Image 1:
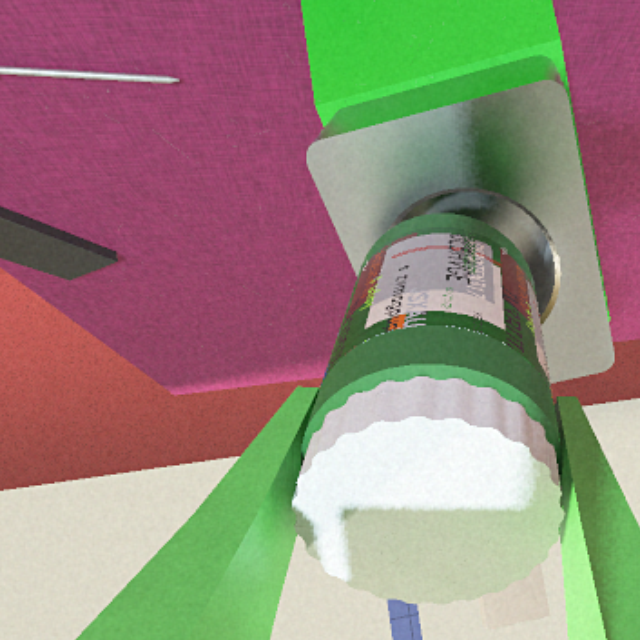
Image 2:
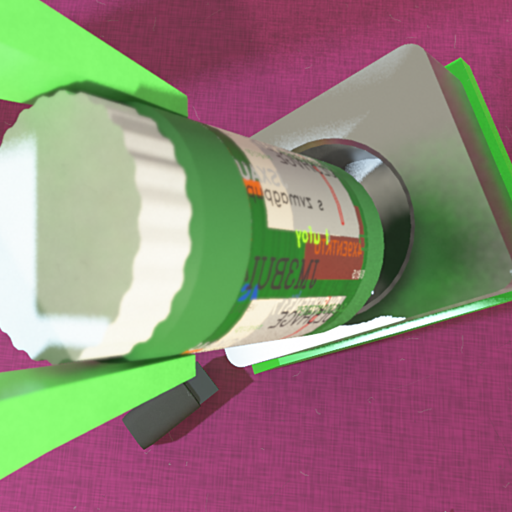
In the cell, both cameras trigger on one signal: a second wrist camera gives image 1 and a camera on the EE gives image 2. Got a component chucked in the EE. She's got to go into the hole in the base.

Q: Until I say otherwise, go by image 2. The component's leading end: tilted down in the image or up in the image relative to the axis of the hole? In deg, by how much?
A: 1° down
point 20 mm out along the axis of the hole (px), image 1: (468, 309)
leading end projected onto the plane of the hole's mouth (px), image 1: (450, 277)
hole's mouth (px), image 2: (321, 229)
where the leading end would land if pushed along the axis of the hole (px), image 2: (321, 249)
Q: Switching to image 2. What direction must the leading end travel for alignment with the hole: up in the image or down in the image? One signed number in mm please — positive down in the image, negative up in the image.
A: -6.5
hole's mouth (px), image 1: (470, 279)
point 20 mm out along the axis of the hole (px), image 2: (291, 226)
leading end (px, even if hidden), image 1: (447, 297)
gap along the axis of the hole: 13.6 mm
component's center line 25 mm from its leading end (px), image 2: (255, 244)
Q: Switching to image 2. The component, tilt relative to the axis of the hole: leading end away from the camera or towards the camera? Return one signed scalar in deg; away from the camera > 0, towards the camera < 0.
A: -1
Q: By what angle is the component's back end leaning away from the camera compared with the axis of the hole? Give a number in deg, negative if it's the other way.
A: 1
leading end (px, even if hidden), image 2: (301, 248)
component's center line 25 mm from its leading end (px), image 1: (444, 338)
